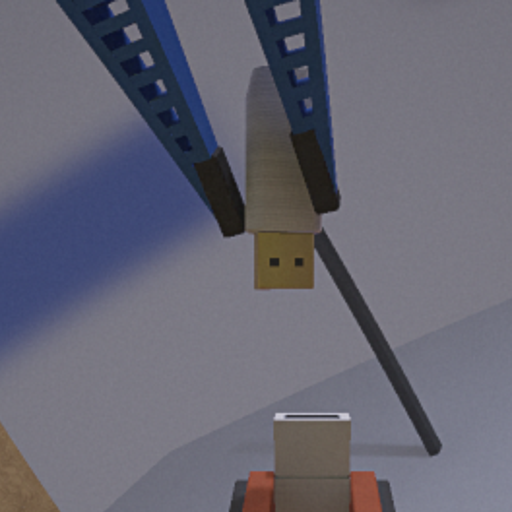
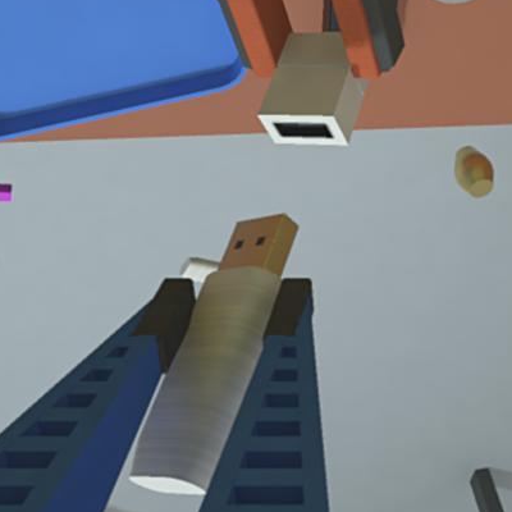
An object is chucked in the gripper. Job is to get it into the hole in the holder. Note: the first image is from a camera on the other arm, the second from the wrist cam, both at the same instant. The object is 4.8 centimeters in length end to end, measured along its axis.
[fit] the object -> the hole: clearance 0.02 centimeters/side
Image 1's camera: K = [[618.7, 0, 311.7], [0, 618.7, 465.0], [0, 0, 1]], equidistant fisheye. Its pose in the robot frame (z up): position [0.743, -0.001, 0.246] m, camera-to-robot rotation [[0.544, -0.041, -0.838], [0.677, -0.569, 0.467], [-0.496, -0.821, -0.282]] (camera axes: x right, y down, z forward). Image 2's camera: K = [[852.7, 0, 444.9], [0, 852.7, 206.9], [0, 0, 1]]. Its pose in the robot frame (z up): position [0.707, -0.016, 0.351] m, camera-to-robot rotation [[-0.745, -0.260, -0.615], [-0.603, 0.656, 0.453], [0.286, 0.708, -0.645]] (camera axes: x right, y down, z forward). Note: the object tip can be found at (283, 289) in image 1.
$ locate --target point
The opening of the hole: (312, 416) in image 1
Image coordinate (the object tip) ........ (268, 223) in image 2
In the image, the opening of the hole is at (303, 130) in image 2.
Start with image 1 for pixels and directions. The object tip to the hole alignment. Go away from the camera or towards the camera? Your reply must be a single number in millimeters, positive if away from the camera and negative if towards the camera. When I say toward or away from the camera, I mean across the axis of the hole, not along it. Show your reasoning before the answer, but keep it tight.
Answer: Image 1: tip at (283, 289), hole at (312, 416)
Image 2: tip at (268, 223), hole at (303, 130)
Let g be the gap along the axis, d the offset away from image 1's camera, and s the offset to the right in image 1
s ≈ -6.2 mm
In image 1 it looks 26.9 mm out along the axis: 0.99 g + 0.16 d = 26.9
In image 2 it looks -0.3 mm across the axis (right is positive): 0.55 d - 0.84 s = -0.3
Solving: g = 28.8 mm, d = -10.0 mm
So: 10.0
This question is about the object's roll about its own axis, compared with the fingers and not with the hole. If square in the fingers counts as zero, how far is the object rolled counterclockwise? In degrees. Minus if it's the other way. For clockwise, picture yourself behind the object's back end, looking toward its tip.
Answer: 31
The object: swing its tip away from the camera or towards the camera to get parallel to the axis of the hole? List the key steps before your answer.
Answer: If it were straight, the object would be seen about 93° from end-on
It's seen about 90° from end-on
Its back end leans 93 - 90 = 3° towards the camera, so its tip points away from the camera
So: towards
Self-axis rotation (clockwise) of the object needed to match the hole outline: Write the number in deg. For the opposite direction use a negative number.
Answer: 19
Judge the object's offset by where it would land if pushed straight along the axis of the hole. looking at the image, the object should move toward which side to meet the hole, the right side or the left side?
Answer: the right side
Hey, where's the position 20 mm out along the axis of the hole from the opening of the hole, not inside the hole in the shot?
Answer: (312, 330)
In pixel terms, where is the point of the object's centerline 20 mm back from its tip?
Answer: (283, 196)
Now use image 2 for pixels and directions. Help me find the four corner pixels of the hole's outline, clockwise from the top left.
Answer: (272, 122), (326, 123), (333, 137), (281, 136)
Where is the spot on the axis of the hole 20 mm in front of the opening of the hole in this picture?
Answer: (274, 210)
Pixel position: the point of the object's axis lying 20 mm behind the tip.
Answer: (230, 320)
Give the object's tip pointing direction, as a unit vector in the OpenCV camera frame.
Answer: [0.21, -0.81, 0.54]
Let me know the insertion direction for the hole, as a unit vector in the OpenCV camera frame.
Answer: [0.20, -0.84, 0.50]
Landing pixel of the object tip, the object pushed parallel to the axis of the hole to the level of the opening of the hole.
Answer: (312, 99)
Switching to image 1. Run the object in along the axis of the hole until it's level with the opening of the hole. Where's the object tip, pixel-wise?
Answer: (284, 424)
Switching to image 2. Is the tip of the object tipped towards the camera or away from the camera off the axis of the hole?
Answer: away
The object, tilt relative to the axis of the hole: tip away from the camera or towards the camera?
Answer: away
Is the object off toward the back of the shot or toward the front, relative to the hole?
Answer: Toward the front
